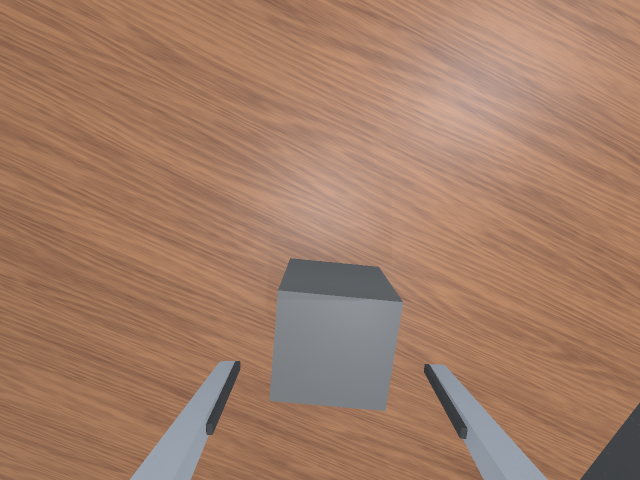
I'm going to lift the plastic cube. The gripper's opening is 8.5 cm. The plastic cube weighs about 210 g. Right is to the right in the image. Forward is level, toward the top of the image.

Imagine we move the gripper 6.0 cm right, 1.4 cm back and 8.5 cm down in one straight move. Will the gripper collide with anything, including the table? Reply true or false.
true

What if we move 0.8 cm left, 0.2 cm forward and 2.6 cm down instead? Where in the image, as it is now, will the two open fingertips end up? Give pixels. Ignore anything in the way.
(238, 333) and (393, 336)

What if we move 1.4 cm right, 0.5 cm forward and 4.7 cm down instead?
(282, 310) and (420, 312)
